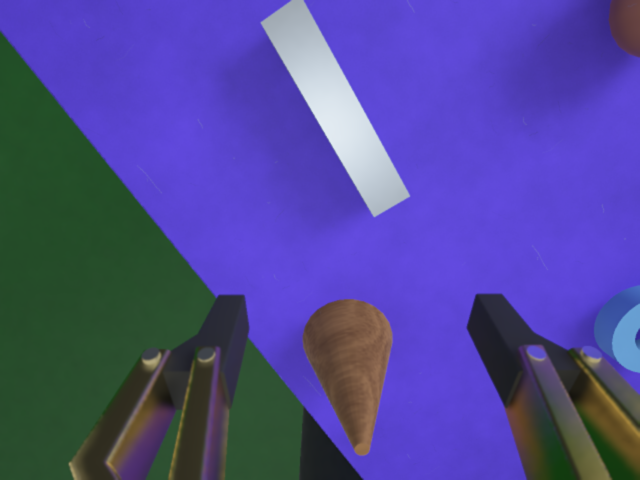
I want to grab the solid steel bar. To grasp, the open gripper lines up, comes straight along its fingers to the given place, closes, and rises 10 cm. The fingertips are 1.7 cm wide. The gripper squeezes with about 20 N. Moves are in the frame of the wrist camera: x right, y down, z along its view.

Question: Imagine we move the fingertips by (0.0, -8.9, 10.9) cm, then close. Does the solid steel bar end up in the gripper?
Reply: Yes.

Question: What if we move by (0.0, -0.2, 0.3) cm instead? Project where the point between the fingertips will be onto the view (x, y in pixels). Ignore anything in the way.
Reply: (358, 306)

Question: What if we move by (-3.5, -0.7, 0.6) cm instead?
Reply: (261, 291)

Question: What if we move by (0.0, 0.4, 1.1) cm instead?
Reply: (356, 316)

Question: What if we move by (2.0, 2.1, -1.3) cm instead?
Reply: (426, 386)

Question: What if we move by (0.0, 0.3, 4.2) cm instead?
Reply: (349, 301)

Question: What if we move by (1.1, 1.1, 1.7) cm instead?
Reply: (382, 330)

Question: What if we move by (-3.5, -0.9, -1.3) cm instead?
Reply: (254, 290)
